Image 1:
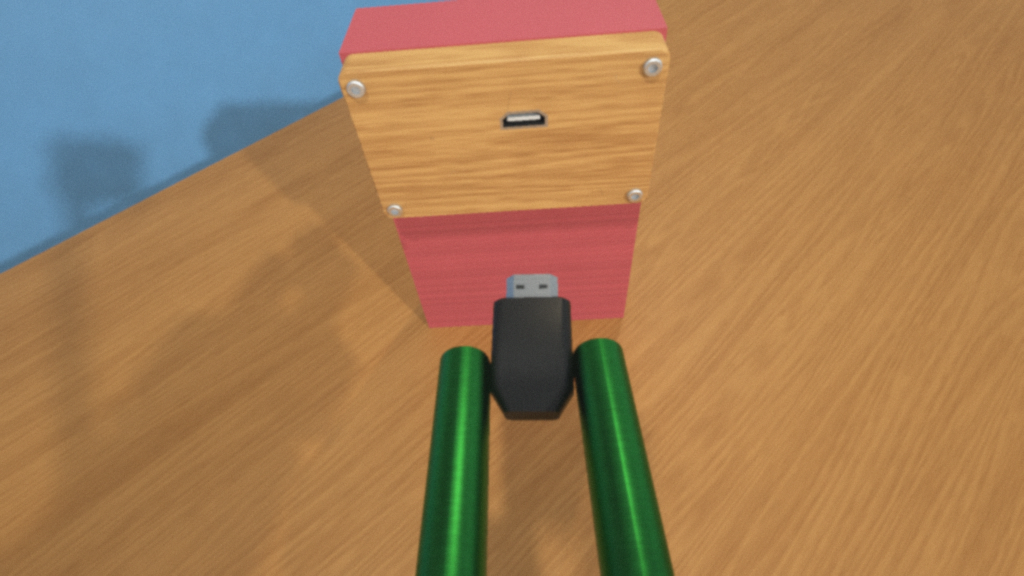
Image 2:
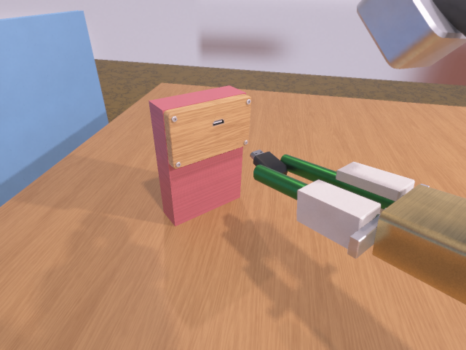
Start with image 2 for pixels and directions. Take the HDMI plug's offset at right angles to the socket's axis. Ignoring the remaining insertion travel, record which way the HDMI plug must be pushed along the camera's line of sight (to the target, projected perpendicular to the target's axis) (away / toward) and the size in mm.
Toward, 5.2 mm
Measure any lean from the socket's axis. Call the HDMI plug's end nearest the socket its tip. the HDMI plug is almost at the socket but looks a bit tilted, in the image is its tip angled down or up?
its tip is angled up.
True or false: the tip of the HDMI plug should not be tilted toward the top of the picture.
True
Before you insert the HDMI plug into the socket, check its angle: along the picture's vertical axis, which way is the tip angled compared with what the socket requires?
Up
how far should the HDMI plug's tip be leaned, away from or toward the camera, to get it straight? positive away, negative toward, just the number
+3°
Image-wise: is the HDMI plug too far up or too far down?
Too far down
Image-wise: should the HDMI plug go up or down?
Up
